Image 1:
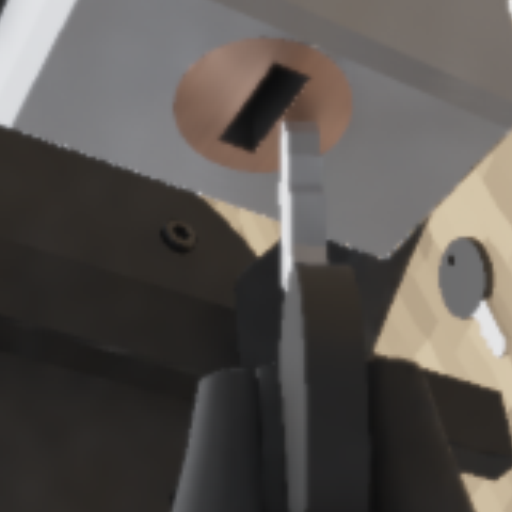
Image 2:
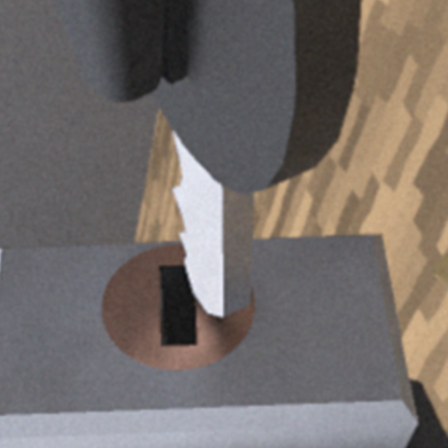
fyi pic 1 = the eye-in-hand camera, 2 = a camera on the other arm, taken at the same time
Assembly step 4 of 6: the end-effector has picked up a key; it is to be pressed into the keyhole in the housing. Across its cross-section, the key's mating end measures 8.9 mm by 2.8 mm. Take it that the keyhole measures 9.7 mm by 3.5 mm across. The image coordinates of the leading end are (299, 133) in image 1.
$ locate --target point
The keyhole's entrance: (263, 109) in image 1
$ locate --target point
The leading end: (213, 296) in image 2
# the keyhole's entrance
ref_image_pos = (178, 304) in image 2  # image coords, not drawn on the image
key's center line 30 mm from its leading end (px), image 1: (314, 434)
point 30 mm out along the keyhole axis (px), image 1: (280, 413)
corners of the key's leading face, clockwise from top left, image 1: (283, 120), (316, 121), (314, 145), (281, 144)
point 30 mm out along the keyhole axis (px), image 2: (160, 12)
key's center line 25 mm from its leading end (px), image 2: (205, 63)
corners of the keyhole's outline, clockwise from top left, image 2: (159, 265), (194, 264), (198, 345), (160, 347)
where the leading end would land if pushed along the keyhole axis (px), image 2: (213, 303)
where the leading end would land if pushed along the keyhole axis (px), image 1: (298, 123)

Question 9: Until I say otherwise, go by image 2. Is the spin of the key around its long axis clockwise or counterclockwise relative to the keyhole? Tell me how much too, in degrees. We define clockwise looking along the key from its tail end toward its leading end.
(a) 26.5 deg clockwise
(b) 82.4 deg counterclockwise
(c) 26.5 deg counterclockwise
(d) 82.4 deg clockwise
c

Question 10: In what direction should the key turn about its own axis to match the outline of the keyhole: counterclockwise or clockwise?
clockwise

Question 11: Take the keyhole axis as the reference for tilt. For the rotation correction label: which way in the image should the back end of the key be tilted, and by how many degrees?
Right, 1.5°

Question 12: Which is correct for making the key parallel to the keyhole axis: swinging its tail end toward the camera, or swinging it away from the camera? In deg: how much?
toward, 0.6 deg

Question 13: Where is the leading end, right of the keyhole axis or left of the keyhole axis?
right

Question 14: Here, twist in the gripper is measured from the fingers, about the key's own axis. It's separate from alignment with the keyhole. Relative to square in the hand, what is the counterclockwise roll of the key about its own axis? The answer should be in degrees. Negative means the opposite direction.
-7.0

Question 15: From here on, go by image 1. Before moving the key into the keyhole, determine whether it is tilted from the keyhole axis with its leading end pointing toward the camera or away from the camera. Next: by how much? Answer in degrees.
away, 1.3 deg

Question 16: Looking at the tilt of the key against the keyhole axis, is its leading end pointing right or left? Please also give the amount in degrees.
right, 0.9 deg

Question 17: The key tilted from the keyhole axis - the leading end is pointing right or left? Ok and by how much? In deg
right, 0.9 deg

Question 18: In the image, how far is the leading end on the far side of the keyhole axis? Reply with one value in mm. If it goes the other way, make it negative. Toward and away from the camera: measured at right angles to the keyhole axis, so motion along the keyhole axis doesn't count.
1.9

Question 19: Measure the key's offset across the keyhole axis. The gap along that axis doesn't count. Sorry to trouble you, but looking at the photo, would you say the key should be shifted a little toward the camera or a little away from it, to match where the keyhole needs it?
toward
